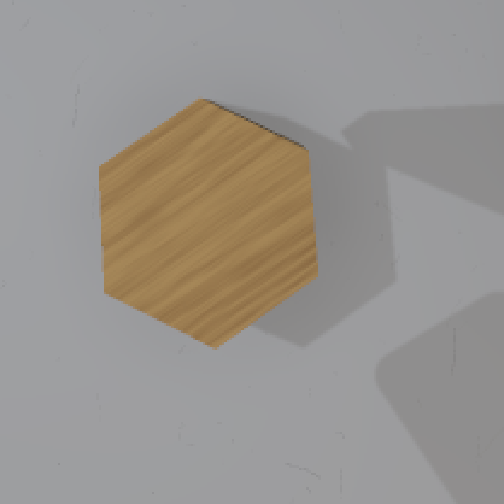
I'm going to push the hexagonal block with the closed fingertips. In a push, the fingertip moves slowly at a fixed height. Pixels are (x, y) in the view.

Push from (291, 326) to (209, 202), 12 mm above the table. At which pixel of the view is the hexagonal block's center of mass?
(212, 212)

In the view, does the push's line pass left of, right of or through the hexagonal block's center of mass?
Through it

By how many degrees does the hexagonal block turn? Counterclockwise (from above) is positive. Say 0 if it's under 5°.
0
